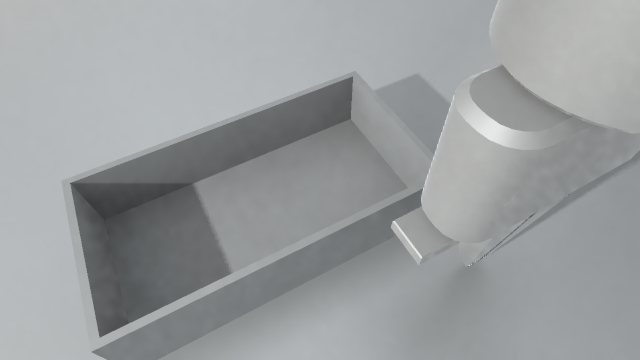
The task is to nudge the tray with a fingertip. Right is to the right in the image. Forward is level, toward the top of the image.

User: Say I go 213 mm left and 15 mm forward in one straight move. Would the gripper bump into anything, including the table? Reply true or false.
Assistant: true
